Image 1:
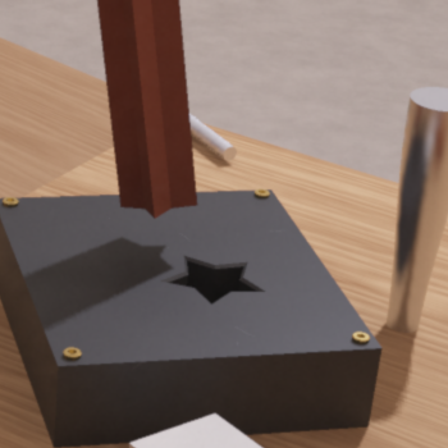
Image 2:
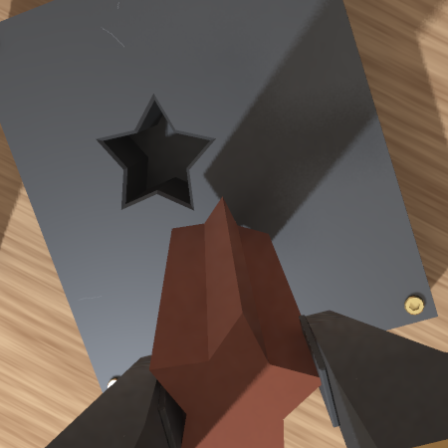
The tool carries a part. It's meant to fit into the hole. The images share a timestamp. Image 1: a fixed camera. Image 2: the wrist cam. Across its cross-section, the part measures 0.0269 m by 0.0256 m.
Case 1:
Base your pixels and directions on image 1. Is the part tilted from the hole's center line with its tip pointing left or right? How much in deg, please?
10° right
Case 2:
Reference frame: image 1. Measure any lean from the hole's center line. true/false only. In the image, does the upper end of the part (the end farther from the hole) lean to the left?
true
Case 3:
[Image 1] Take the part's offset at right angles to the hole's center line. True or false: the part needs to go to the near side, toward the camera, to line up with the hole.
True
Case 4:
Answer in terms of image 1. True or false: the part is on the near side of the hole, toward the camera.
False
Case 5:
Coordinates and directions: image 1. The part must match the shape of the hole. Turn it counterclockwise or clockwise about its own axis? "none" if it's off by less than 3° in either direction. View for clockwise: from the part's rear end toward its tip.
Counterclockwise
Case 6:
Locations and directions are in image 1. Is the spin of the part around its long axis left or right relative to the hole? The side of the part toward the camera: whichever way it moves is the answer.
Left
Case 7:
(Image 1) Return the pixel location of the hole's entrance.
(213, 278)
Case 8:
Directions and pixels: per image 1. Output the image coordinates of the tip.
(160, 200)
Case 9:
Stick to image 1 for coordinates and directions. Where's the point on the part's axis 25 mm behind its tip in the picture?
(153, 133)
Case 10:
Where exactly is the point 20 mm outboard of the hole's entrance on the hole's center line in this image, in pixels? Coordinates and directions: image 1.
(219, 225)
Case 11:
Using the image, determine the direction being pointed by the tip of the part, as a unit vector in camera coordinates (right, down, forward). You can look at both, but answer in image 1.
[0.10, 0.83, 0.55]
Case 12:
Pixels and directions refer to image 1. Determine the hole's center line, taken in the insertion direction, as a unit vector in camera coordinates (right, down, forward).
[-0.07, 0.83, 0.55]
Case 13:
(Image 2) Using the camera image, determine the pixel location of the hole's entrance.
(155, 158)
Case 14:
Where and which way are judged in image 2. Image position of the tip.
(219, 246)
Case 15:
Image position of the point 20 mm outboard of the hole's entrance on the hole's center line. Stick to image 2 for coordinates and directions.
(139, 167)
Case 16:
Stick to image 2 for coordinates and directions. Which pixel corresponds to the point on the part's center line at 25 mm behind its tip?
(221, 266)
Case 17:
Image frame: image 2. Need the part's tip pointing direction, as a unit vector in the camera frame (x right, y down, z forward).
[0.00, -0.23, 0.97]
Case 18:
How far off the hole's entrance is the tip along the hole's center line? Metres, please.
0.0163 m
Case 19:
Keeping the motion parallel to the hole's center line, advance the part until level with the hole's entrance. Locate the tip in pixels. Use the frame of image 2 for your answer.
(227, 234)
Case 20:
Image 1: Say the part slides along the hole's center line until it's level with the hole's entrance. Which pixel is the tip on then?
(157, 243)
